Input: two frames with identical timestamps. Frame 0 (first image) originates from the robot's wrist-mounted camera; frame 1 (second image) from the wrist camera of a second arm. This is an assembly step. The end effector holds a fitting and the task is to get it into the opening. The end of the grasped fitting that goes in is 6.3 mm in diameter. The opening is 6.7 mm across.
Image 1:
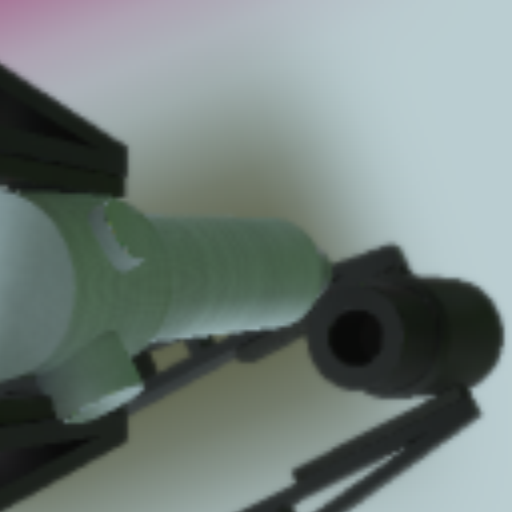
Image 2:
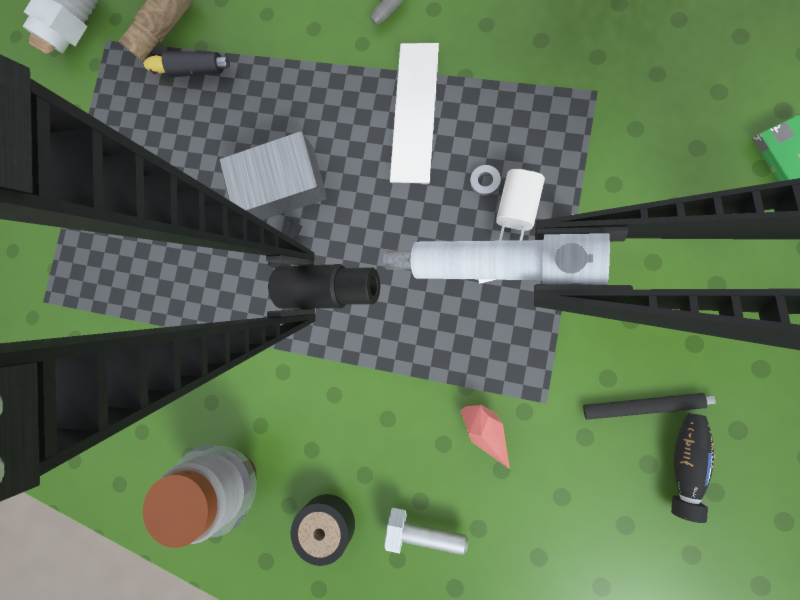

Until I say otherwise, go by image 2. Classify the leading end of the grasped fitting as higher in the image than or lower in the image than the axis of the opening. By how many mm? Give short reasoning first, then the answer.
Tip at [386, 260], opening at [373, 285]
Gap along the axis ≈ 4.8 mm
Pushed straight in, it lands at [373, 260]
Its miss has a component of 25.2 px up in the image
Scale that way ≈ 2.91 px/mm
Offset = 25.2 / 2.91 = 8.7 mm
Answer: Higher, 8.7 mm
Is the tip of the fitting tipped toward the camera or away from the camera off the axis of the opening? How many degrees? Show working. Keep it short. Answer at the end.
If it were straight, the fitting would be seen about 69° from end-on
It's seen about 68° from end-on
Its back end leans 69 - 68 = 1° toward the camera, so its tip points away from the camera
Answer: Away, 1 deg
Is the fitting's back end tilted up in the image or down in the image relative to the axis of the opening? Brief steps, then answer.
Tip at [386, 260]
50 mm back along its center line: [539, 260]
If it were straight, that would be at [539, 254]
The difference has a component of 6.1 px down in the image
At about 3.3 px/mm, that's 6.1 / 3.3 = 1.8 mm
Its back end leans asin(1.8 / 50) = 2° that way, so its tip points up in the image
Answer: Down
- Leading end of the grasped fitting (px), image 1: [308, 271]
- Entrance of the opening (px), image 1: [355, 337]
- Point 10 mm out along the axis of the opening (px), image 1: [325, 337]
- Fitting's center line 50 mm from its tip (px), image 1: [101, 280]
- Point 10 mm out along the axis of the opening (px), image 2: [401, 285]
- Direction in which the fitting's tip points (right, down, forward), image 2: [-0.94, -0.03, 0.35]
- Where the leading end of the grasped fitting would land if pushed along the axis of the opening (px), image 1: [323, 272]
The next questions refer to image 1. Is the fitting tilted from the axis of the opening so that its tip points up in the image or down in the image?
Up
